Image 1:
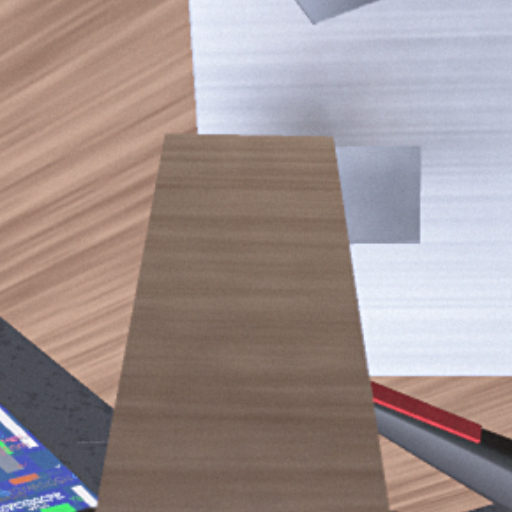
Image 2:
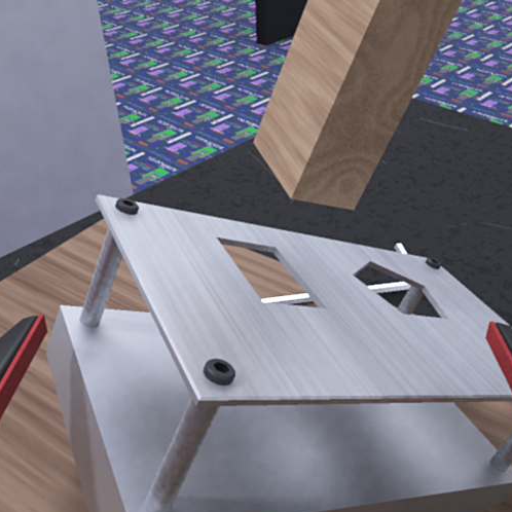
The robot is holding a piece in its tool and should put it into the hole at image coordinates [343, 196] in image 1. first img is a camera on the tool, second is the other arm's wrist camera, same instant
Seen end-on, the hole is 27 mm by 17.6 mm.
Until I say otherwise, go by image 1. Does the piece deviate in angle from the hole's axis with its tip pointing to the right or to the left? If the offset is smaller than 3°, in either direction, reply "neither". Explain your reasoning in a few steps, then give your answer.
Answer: Tip at (248,187)
50 mm back along its center line: (246,325)
If it were straight, that would be at (208,298)
The difference has a component of 43.2 px to the right
At about 7.75 px/mm, that's 43.2 / 7.75 = 5.6 mm
Its rear end leans asin(5.6 / 50) = 6° that way, so its tip points to the left
So: left

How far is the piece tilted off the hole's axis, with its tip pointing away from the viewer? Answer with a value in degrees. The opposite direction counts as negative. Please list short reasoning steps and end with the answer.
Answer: Tip at (248,187)
50 mm back along its center line: (246,325)
If it were straight, that would be at (208,298)
The difference has a component of 18.7 px away from the viewer
At about 7.19 px/mm, that's 18.7 / 7.19 = 2.6 mm
Its rear end leans asin(2.6 / 50) = 3° that way, so its tip points toward the viewer
So: -3

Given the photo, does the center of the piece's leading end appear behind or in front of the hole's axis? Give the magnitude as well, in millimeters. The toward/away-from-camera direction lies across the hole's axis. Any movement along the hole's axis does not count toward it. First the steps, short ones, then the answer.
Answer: Image 1: tip at (248,187), hole at (343,196)
Image 2: tip at (301,175), hole at (269,271)
Let g be the gap along the axis, d the offset away from image 1's camera, and s the offset to the right in image 1
s ≈ -16.1 mm
In image 1 it looks 0.5 mm out along the axis: 0.29 g + 0.95 d + 0.11 s = 0.5
In image 2 it looks 24.6 mm out along the axis: 0.92 g - 0.15 d - 0.36 s = 24.6
Solving: g = 19.8 mm, d = -3.7 mm
So: in front, 3.7 mm

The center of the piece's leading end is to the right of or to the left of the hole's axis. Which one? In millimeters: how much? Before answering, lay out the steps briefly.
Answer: Tip at (248,187), hole at (343,196)
Gap along the axis ≈ 19.8 mm
Pushed straight in, it lands at (260,154)
Its miss has a component of 91.2 px to the left
Scale that way ≈ 5.67 px/mm
Offset = 91.2 / 5.67 = 16.1 mm
So: left, 16.1 mm

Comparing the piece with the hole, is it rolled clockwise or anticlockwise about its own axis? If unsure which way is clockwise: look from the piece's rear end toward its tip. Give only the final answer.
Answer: clockwise

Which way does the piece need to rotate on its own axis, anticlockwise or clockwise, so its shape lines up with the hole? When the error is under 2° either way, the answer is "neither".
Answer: anticlockwise
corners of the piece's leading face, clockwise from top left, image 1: (164,133), (333,136), (328,238), (167,235)
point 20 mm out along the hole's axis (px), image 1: (339,232)
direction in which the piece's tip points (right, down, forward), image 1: [-0.01, -0.54, 0.84]
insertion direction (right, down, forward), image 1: [0.09, -0.47, 0.88]
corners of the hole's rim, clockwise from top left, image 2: (216,237), (275,247), (327,308), (262,301)
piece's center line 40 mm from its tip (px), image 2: (376,7)
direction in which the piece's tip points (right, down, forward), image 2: [-0.37, 0.76, 0.53]
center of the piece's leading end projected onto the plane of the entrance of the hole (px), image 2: (270,244)
